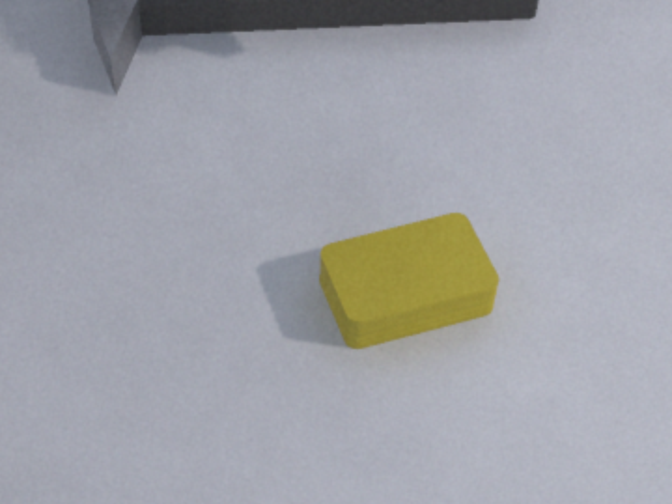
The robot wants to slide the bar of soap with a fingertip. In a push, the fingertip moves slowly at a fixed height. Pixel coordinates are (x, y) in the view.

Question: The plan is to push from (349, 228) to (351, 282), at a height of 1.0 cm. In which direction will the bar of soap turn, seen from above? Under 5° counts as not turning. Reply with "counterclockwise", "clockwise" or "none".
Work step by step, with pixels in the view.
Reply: In the view, it goes mostly down.
The center of mass is at (407, 279).
The push's line passes left of the center of mass.
Pushing down, left of the center of mass, turns it counterclockwise.
Answer: counterclockwise
